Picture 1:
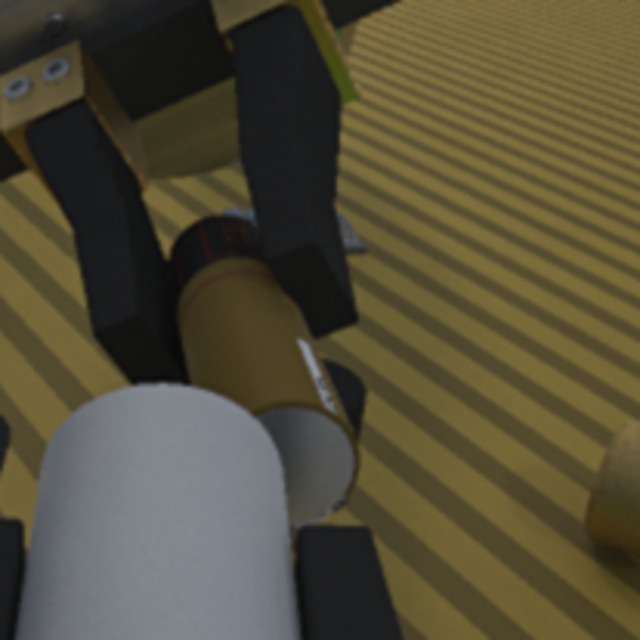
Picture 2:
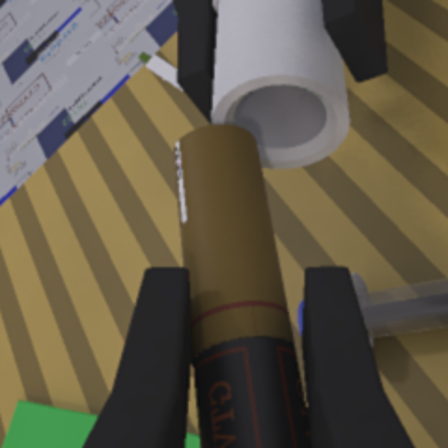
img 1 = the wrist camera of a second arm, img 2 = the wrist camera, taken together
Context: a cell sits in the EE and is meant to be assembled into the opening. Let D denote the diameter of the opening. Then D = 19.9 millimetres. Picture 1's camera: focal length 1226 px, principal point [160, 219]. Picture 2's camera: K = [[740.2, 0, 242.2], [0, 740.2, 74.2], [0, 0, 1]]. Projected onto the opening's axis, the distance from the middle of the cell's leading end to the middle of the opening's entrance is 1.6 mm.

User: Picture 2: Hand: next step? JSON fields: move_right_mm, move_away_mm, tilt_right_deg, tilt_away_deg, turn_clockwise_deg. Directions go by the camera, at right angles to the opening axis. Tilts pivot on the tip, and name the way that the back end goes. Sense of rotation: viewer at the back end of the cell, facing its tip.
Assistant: {"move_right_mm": 13.9, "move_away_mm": -6.1, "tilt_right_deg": -9, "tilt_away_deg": -5, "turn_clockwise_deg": 0}
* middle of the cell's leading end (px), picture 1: [286, 468]
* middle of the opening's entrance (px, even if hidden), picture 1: [161, 481]
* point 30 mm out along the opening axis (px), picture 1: [164, 339]
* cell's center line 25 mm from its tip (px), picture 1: [255, 372]
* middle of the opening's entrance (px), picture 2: [280, 124]
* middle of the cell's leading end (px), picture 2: [215, 148]
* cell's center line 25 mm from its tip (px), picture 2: [229, 253]
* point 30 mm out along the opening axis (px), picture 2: [284, 246]
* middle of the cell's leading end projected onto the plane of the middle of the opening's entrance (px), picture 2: [215, 143]
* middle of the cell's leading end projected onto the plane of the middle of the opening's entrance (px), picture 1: [287, 477]
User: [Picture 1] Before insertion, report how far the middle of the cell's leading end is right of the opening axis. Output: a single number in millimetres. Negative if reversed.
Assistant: 15.2
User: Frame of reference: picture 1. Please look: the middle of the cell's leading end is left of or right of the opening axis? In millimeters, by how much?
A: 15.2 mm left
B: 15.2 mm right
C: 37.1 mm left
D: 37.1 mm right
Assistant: B
